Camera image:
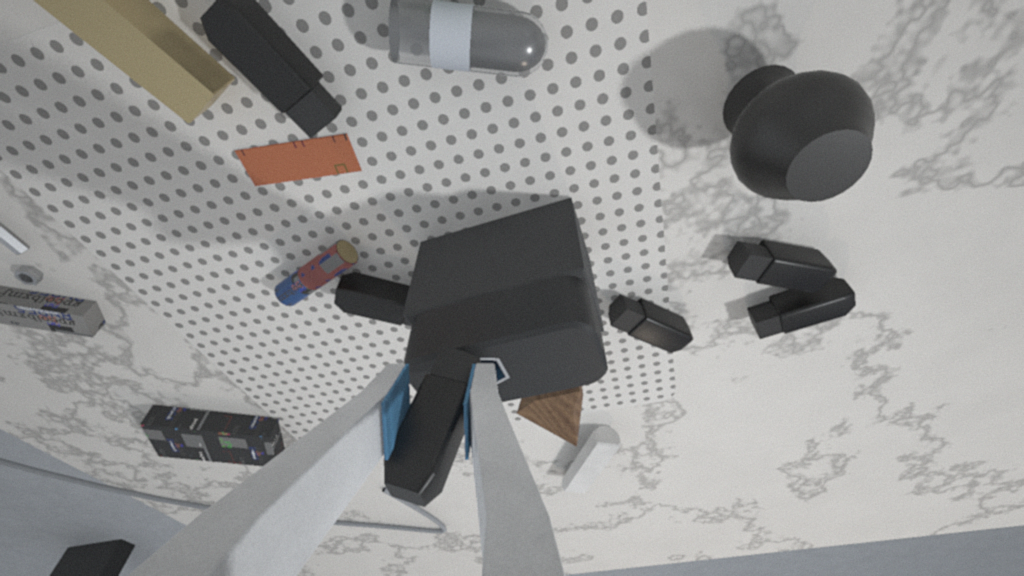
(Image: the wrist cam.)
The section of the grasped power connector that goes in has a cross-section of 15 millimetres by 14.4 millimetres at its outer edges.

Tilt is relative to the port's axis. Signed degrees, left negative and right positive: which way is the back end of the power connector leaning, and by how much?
-15.9°

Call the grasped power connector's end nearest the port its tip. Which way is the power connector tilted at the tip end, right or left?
Right

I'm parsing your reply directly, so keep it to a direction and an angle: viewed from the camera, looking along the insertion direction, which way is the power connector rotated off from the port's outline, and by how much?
clockwise 19.2°

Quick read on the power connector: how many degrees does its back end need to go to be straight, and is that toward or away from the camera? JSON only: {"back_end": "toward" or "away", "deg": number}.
{"back_end": "toward", "deg": 7.4}

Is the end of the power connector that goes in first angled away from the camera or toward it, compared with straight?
toward

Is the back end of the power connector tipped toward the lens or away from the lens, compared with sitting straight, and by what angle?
Away from the lens, 7.4°

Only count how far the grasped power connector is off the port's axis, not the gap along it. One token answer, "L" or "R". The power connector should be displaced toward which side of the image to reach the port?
R

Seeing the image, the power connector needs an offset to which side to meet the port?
The right

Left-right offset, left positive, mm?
8 mm

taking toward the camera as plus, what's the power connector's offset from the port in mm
+9 mm
